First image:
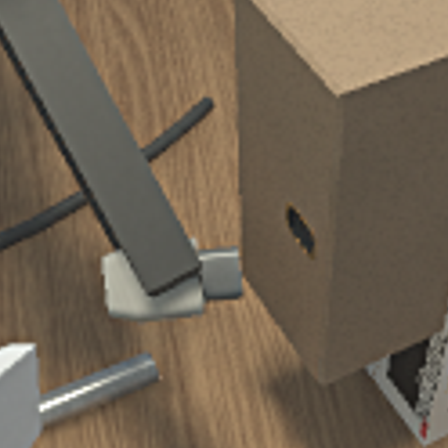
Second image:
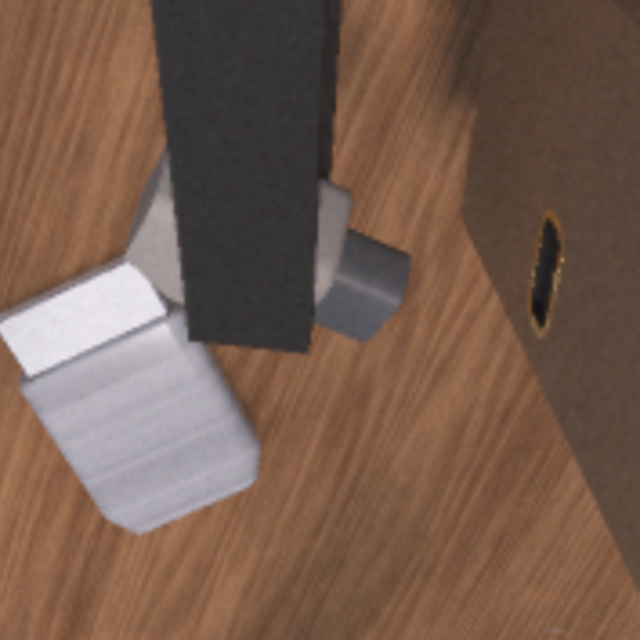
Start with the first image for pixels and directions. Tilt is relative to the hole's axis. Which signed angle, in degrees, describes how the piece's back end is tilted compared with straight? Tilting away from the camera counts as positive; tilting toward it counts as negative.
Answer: +14°
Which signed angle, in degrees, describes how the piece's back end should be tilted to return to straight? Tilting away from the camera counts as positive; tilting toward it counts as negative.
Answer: -14°
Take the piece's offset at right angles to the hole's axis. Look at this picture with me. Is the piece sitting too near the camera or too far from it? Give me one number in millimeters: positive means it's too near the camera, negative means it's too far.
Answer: +2.2 mm
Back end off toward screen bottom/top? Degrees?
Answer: Toward screen top, 16°
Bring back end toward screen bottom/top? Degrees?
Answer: Toward screen bottom, 16°
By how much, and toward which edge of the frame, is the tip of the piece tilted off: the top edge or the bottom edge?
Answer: 16° toward the bottom edge
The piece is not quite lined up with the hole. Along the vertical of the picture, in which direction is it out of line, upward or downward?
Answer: Downward
